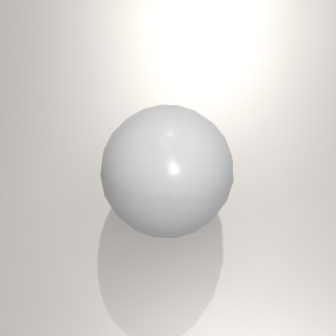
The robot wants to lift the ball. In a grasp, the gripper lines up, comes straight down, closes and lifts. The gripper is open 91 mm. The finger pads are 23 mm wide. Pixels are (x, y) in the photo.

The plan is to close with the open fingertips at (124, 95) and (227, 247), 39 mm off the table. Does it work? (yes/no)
yes
